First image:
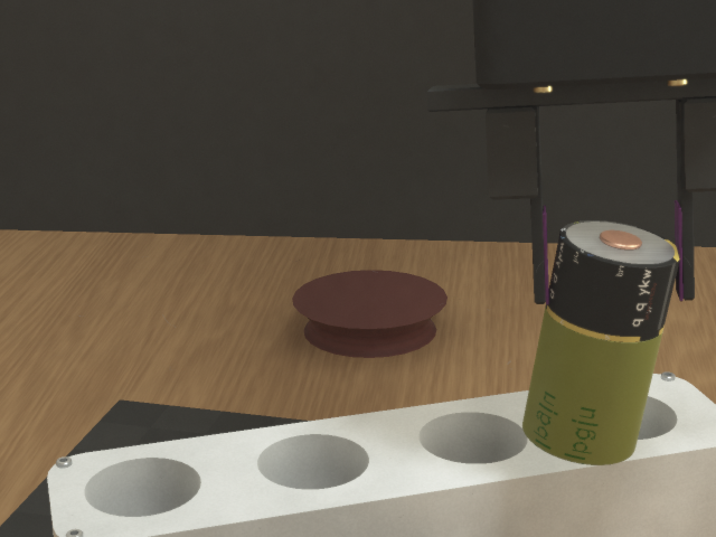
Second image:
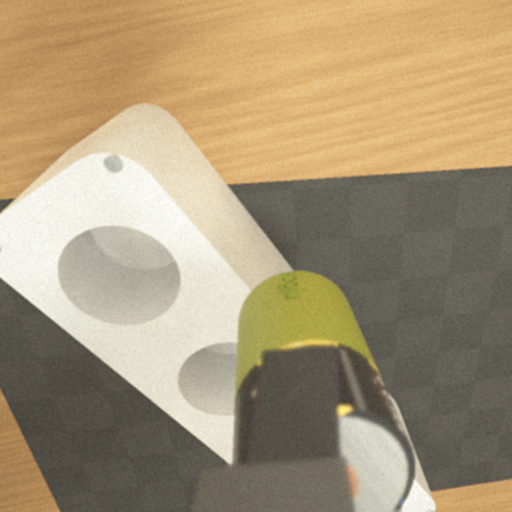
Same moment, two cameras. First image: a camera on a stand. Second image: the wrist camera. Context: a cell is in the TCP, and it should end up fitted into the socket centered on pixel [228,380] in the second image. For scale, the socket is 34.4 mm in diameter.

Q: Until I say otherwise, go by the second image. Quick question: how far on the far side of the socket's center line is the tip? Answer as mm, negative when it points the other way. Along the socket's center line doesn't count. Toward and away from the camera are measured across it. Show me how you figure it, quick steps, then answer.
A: The second image: tip at (295, 322), socket at (228, 380)
The first image: tip at (578, 435), socket at (473, 437)
Let g be the gap along the axis, d the offset away from the second image's camera, and s the offset to the right in the second image
s ≈ 22.0 mm
In the second image it looks -16.3 mm out along the axis: 0.68 g + 0.73 d - 0.07 s = -16.3
In the first image it looks 30.4 mm across the axis (right is positive): -0.98 d - 0.21 s = 30.4
Solving: g = 16.7 mm, d = -35.7 mm
=> -35.7
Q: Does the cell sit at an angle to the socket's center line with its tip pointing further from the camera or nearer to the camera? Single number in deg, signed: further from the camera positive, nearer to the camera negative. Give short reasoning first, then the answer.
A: Tip at (295, 322)
10 mm back along its center line: (298, 340)
If it were straight, that would be at (298, 344)
The difference has a component of 4.1 px nearer to the camera
At about 2.9 px/mm, that's 4.1 / 2.9 = 1.4 mm
Its tail end leans asin(1.4 / 10) = 8° that way, so its tip points further from the camera
=> 8
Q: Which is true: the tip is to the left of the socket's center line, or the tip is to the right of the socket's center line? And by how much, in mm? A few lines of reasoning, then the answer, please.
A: Tip at (295, 322), socket at (228, 380)
Gap along the axis ≈ 17.0 mm
Pushed straight in, it lands at (290, 291)
Its miss has a component of 66.2 px to the right
Scale that way ≈ 3.0 px/mm
Offset = 66.2 / 3.0 = 22.1 mm
=> right, 22.1 mm
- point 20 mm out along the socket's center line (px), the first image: (474, 380)
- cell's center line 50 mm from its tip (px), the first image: (612, 278)
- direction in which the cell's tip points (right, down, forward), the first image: [-0.12, 0.92, 0.38]
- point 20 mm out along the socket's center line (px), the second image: (227, 424)
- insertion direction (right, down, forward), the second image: [-0.16, -0.50, 0.85]
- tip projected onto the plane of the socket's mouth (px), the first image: (575, 487)
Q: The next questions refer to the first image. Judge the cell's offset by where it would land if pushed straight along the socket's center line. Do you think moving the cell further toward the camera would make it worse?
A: Yes
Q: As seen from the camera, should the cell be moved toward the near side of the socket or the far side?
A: far
